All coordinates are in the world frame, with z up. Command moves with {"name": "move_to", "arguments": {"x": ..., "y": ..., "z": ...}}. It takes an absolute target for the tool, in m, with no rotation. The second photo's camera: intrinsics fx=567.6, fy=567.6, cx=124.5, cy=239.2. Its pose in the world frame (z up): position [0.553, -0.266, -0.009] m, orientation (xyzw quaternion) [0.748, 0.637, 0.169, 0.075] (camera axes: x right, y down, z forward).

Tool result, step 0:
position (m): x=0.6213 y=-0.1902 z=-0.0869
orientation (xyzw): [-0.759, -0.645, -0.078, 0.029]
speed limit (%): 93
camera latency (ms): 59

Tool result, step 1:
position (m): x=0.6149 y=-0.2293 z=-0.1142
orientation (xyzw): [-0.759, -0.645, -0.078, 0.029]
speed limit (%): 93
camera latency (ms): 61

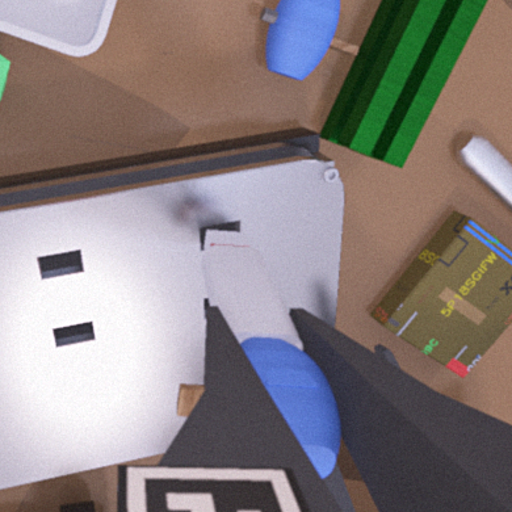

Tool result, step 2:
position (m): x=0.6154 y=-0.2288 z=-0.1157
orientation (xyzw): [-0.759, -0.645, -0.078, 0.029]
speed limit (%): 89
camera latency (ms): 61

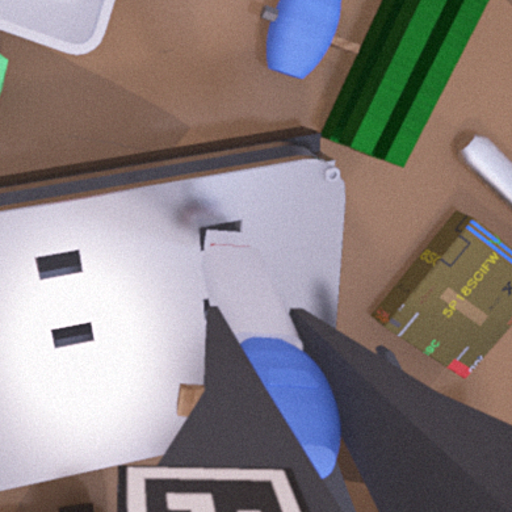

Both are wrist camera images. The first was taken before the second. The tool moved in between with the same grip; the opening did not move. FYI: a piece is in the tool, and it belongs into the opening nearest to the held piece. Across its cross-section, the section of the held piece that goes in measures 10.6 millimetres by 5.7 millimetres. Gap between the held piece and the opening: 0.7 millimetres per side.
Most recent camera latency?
61 ms
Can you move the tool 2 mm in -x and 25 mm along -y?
{"name": "move_to", "arguments": {"x": 0.6134, "y": -0.2538, "z": -0.1157}}
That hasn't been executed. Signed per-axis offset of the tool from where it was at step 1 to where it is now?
x=0.0005 y=0.0005 z=-0.0015
